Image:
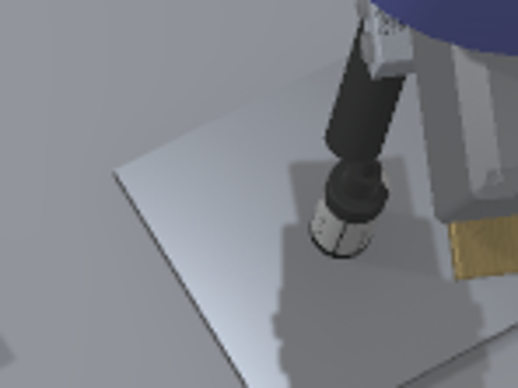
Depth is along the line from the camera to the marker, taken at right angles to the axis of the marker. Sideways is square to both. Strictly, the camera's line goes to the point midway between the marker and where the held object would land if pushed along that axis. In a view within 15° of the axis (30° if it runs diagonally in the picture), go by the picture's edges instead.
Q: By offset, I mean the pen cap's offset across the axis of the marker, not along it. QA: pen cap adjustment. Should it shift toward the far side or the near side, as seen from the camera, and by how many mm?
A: Far side, 3.0 mm

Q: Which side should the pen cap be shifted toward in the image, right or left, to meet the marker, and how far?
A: Right, 4.9 mm

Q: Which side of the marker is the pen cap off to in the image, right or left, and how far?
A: Left, 4.9 mm

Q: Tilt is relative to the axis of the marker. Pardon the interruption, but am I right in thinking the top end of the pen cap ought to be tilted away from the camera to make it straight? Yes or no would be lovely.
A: No
